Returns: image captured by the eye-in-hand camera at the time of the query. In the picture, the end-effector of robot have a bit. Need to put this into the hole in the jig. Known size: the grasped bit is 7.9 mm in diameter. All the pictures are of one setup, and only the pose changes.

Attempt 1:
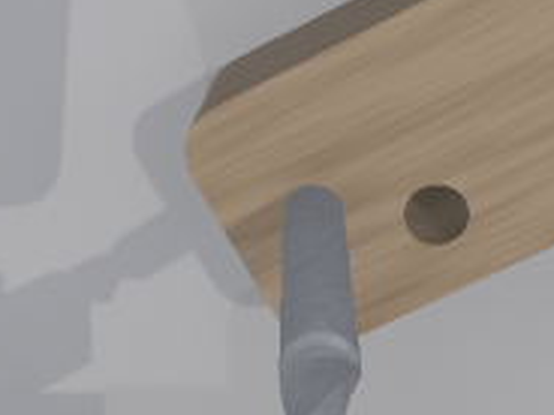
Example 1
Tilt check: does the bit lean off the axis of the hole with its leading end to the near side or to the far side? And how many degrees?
near side, 1°
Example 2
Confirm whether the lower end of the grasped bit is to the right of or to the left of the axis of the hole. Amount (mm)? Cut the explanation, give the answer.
left, 16 mm
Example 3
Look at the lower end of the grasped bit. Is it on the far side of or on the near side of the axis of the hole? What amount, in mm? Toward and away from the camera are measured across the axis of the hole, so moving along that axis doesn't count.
near side, 2 mm
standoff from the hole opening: 1 mm

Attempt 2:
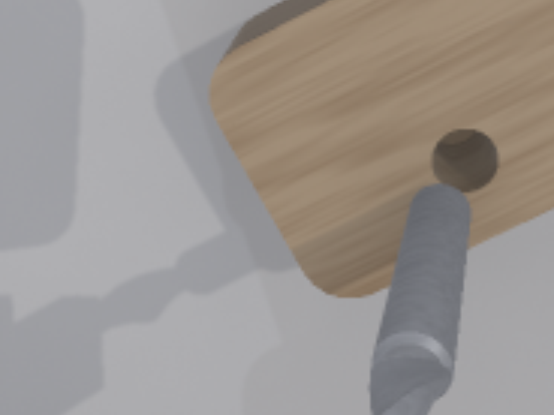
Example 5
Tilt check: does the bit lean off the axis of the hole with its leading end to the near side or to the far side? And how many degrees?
near side, 1°
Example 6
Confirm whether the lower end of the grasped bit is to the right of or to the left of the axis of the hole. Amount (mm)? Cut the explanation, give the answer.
left, 5 mm
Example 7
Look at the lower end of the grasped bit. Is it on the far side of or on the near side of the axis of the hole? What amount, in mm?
far side, 5 mm
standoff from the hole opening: 1 mm

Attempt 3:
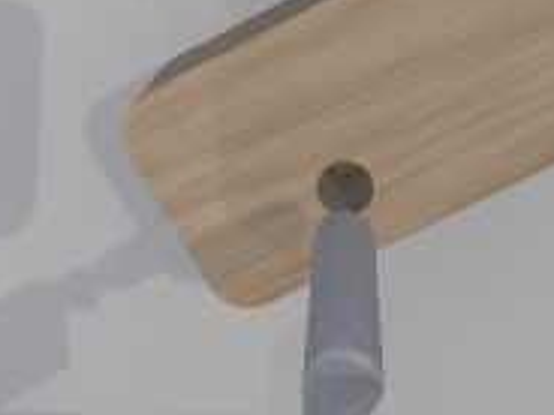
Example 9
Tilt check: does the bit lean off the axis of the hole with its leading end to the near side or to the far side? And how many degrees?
0°
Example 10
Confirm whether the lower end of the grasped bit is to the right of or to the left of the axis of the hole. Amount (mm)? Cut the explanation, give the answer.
0 mm
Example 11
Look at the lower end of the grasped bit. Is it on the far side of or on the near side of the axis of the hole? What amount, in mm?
0 mm
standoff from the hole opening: 18 mm

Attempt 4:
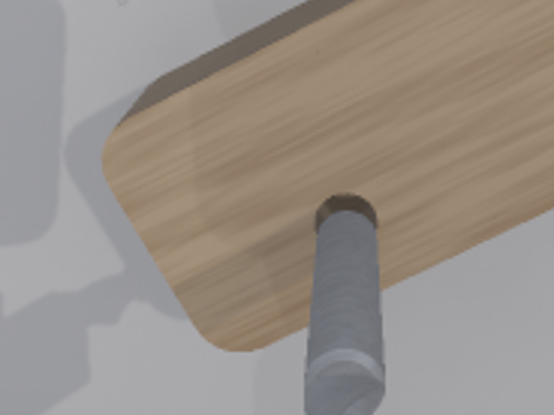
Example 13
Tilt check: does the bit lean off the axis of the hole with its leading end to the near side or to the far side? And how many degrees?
0°
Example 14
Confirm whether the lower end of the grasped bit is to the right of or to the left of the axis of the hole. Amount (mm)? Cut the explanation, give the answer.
0 mm
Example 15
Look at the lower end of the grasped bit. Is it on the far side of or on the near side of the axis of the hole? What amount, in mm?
0 mm
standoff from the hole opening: 5 mm

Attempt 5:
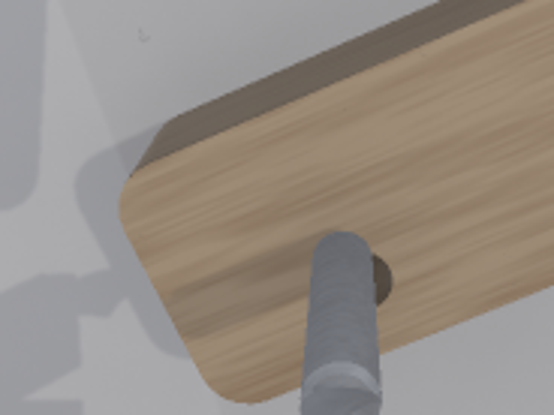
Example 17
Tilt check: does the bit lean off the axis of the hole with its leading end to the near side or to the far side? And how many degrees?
far side, 2°
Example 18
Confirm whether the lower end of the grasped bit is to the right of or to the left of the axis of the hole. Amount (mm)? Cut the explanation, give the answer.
left, 2 mm
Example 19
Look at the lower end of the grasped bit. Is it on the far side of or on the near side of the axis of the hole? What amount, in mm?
near side, 4 mm
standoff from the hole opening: 2 mm

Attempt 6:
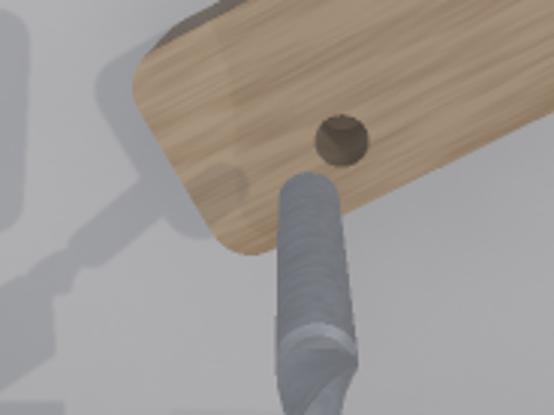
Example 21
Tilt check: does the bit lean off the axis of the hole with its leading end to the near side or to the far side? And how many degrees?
near side, 4°
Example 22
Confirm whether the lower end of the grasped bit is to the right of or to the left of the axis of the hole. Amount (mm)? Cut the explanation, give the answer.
left, 4 mm
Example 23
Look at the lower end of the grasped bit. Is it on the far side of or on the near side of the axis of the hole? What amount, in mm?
near side, 1 mm
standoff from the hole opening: 28 mm

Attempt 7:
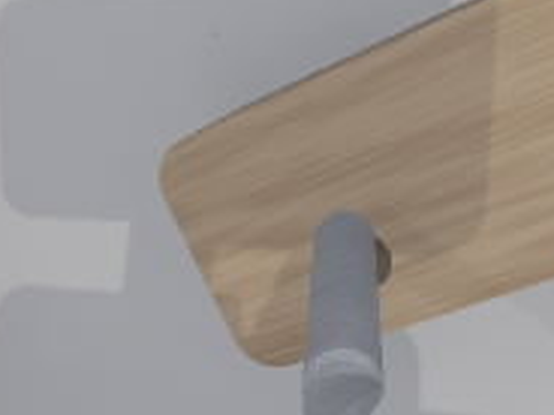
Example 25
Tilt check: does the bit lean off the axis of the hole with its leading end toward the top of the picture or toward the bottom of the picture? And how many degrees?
up, 1°
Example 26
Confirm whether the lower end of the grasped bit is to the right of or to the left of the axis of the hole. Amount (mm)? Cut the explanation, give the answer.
right, 1 mm
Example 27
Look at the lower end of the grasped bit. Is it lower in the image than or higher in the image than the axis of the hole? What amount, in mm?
higher, 8 mm
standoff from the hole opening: 10 mm

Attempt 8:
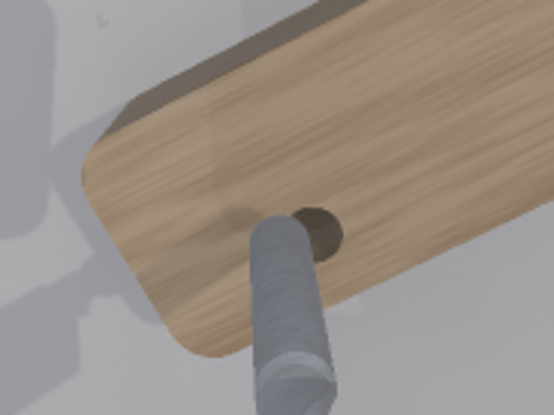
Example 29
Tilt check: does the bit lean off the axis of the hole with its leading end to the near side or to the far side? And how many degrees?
far side, 1°
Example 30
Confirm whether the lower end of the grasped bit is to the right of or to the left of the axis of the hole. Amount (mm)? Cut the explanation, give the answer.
left, 4 mm
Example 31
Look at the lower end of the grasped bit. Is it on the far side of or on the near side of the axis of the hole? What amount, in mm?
near side, 4 mm
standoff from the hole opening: 12 mm
